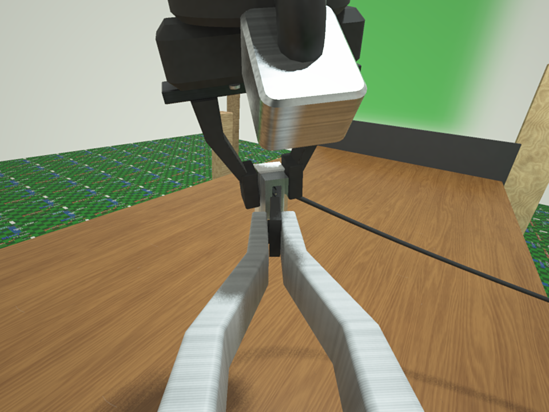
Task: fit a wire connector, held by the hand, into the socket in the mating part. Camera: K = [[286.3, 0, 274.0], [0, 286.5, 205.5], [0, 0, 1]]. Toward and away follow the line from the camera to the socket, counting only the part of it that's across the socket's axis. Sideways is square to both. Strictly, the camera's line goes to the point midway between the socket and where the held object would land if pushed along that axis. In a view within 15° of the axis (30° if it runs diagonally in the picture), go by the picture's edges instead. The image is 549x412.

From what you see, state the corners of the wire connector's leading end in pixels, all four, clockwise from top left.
(270, 196), (279, 196), (278, 229), (269, 229)
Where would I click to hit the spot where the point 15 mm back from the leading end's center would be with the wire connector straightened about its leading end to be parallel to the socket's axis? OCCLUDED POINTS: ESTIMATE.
(282, 227)
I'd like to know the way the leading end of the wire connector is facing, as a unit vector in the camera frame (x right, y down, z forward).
[-0.01, -0.57, 0.82]
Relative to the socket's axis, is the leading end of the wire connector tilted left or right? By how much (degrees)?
16.5° right
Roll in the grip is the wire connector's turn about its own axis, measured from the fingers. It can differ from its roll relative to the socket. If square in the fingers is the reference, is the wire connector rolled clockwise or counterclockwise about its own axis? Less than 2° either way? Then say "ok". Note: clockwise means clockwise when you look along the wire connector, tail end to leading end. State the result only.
ok
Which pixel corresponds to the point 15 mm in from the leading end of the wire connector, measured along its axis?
(274, 230)
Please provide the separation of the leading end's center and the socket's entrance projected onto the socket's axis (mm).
10.6
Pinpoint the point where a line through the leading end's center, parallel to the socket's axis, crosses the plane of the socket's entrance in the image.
(269, 205)
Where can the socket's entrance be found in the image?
(276, 203)
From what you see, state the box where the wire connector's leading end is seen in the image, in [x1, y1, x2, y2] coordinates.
[269, 196, 279, 229]
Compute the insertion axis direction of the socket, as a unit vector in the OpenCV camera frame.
[-0.29, -0.48, 0.83]
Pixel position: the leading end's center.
(274, 213)
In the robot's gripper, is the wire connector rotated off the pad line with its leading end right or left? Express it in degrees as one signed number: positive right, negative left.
2.1
